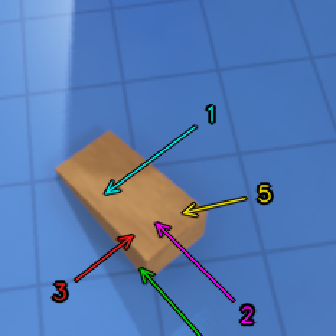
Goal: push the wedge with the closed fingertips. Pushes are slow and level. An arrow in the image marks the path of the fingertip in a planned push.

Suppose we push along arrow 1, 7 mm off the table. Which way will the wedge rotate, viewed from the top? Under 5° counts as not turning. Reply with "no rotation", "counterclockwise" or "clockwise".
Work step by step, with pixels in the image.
The push goes from [195, 127] to [106, 192].
In the image, it goes mostly left.
The center of mass is at [138, 208].
The push's line passes above the center of mass.
Pushing left, above the center of mass, turns it counterclockwise.
Answer: counterclockwise
